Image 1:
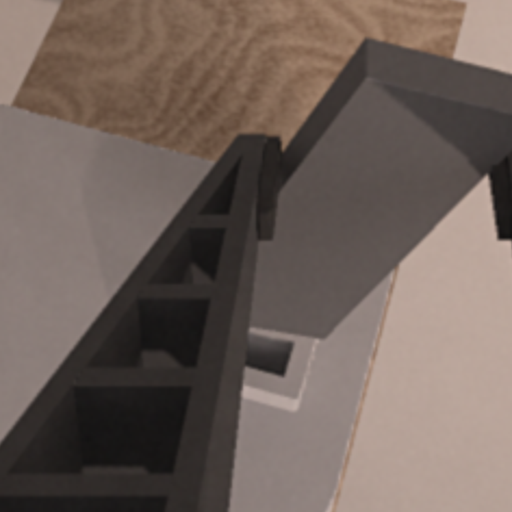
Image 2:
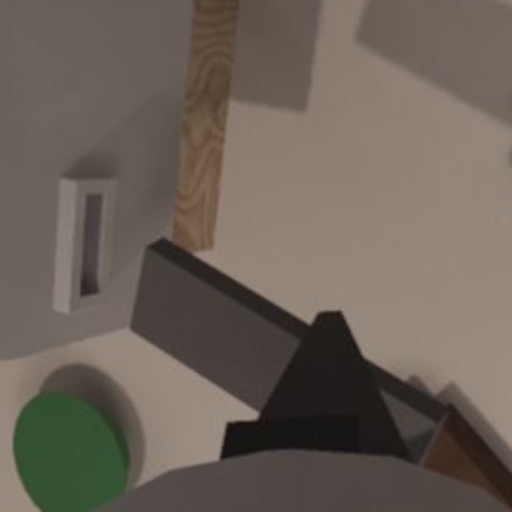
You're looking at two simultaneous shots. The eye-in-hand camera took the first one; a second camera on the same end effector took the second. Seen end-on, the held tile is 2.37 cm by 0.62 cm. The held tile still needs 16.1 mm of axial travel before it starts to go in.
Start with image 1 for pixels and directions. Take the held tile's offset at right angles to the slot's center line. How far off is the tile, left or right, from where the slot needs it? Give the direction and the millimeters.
5.3 mm right
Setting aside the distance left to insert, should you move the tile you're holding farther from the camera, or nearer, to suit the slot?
Farther
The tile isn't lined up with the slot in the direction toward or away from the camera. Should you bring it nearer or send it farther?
Farther
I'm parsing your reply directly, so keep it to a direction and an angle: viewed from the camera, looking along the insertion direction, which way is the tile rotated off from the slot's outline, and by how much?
counterclockwise 14°
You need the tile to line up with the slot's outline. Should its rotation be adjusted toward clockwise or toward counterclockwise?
It should be adjusted toward clockwise.
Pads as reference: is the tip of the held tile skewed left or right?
left
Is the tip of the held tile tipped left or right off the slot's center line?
left
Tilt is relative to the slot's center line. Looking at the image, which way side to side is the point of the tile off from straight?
Left
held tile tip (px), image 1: [256, 310]
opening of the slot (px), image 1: [222, 340]
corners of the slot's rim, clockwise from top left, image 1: [161, 304], [295, 341], [284, 377], [148, 339]
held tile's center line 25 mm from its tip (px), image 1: [311, 246]
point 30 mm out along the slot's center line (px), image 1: [226, 263]
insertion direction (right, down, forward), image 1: [-0.11, 0.58, 0.81]
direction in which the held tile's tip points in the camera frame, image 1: [-0.39, 0.53, 0.75]
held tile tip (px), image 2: [145, 284]
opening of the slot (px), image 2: [93, 245]
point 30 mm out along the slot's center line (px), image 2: [198, 274]
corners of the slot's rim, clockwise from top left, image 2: [86, 194], [106, 192], [99, 293], [79, 297]
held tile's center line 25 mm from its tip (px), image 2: [233, 339]
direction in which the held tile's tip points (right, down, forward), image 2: [-0.83, -0.50, 0.25]
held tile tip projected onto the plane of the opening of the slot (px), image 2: [91, 268]
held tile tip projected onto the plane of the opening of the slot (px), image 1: [252, 350]
